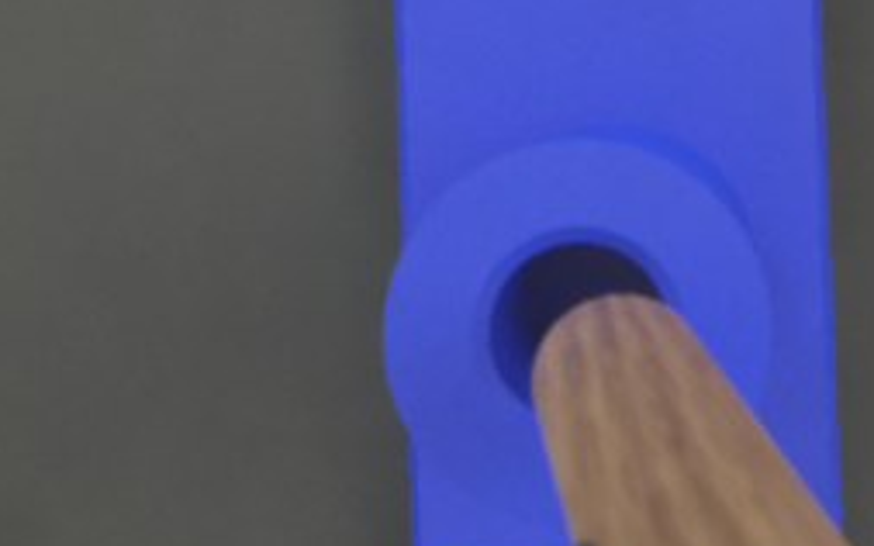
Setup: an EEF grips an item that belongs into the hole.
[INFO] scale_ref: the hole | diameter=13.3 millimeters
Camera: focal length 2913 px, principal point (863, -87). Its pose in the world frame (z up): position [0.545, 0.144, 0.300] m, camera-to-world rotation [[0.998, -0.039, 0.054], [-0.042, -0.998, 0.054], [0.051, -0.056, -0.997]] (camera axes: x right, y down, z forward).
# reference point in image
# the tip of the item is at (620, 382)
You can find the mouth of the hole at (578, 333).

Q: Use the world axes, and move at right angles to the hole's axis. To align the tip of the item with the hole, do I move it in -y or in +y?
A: +y
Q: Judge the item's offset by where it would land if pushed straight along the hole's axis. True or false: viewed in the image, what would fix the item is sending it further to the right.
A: False
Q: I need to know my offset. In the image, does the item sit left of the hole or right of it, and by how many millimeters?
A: Right of it, 3.5 mm
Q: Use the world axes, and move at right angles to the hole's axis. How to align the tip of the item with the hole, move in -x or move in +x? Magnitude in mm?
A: -x, 3.5 mm
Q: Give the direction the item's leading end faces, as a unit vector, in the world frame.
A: [-0.10, 0.05, -0.99]
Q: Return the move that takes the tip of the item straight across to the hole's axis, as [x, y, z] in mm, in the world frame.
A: [-3.5, 2.3, 0.0]
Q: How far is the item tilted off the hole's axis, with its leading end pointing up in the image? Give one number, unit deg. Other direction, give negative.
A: 3
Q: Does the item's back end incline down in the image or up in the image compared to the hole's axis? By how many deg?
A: Down, 3 degrees
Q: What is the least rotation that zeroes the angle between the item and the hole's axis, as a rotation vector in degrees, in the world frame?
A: [-3, -6, 0]
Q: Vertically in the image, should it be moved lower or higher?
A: Higher
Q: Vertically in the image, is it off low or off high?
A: Low
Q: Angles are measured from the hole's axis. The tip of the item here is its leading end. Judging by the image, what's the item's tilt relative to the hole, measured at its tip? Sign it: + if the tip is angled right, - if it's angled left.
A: -6°
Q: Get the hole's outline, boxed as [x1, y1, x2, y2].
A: [487, 243, 668, 424]
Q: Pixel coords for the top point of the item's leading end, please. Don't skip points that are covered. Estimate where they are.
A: (621, 294)
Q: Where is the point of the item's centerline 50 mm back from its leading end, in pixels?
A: (691, 529)
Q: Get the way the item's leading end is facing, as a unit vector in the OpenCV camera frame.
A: [-0.16, 0.01, 0.99]
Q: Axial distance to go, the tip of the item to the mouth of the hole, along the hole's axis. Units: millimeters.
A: Hard to tell from nearly end-on: probably 2 to 25 mm. A look from the side would settle it.
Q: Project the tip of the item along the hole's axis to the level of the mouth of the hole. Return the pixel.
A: (626, 363)
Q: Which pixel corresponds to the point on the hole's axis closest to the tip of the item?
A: (569, 351)
